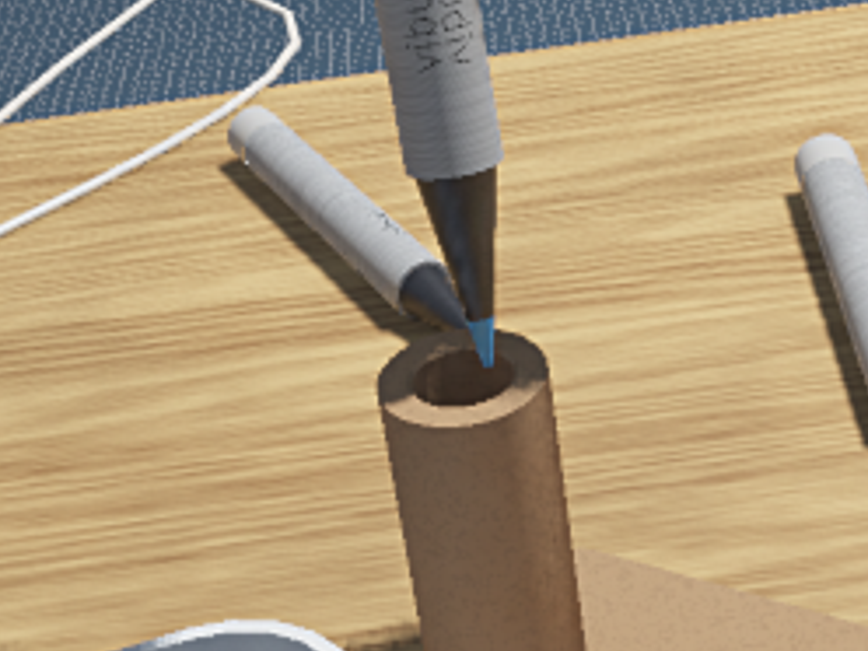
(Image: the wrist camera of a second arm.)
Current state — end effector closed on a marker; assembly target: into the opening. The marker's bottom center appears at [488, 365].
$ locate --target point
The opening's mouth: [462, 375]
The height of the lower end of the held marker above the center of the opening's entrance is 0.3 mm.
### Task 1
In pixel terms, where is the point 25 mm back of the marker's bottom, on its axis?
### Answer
[464, 222]

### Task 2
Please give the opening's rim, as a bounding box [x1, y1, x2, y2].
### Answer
[410, 346, 513, 405]

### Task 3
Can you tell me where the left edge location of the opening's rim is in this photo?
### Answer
[410, 383]

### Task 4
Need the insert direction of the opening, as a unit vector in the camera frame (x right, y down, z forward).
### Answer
[0.13, 0.87, 0.48]

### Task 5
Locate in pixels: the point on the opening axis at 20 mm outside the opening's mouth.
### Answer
[446, 272]

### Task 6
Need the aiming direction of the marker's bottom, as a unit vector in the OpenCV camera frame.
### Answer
[0.16, 0.95, 0.26]

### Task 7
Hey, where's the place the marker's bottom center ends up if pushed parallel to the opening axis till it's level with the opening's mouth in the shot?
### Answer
[488, 367]

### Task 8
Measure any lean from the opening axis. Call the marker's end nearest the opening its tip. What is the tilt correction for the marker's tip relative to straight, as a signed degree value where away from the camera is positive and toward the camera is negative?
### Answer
+13°

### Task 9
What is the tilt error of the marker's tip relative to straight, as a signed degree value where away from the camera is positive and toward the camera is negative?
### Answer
-13°

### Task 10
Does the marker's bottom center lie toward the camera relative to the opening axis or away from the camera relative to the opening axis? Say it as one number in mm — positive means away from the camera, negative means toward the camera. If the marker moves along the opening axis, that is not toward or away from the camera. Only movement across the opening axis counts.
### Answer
+1.3
